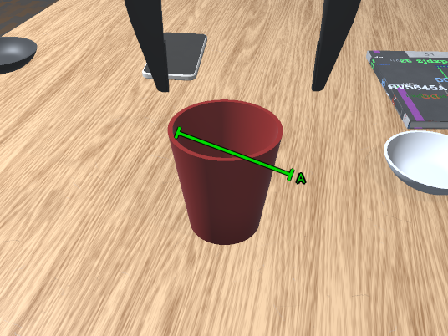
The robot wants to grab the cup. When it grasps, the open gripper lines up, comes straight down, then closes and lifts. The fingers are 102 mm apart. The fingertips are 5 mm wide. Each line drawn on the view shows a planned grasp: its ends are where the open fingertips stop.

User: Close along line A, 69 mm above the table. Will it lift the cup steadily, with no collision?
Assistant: Yes
